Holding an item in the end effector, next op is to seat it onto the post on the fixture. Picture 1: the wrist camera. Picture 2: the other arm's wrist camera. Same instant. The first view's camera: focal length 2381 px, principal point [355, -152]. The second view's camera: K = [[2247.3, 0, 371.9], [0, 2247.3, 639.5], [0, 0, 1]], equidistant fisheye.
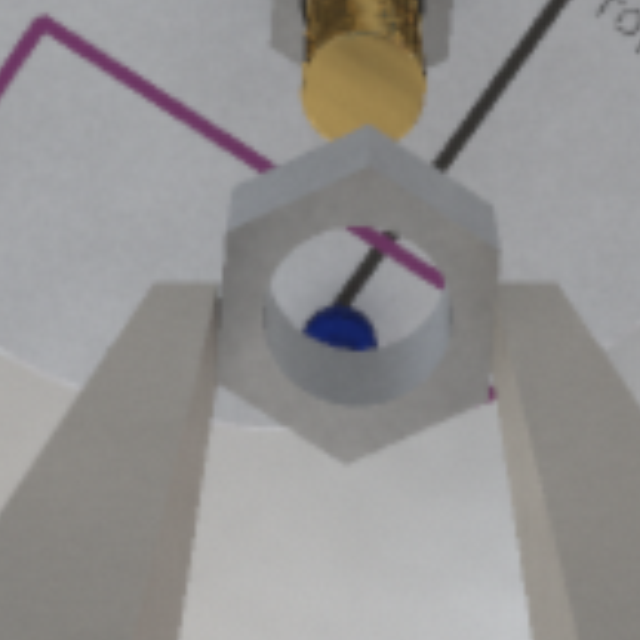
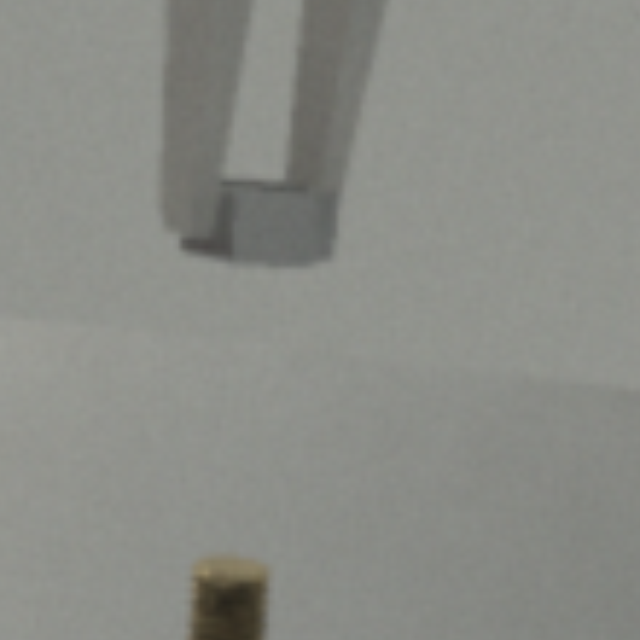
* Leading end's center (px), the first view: [357, 265]
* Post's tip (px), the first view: [363, 92]
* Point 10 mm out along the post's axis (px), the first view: [364, 141]
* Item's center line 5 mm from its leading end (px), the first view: [357, 303]
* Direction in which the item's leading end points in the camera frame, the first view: [0.00, -0.18, 0.98]
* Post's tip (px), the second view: [231, 565]
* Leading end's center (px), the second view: [257, 257]
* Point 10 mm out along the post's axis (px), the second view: [238, 466]
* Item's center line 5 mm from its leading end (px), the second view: [262, 204]
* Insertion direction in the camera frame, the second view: [-0.09, 0.95, 0.29]
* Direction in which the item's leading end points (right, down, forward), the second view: [-0.09, 0.95, 0.29]
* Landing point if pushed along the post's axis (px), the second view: [234, 565]
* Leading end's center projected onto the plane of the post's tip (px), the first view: [357, 92]
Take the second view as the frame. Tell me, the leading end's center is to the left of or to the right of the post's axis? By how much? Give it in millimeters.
0 mm
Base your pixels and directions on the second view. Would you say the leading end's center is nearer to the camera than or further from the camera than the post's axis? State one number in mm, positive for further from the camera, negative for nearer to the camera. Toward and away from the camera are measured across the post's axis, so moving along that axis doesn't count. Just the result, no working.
0
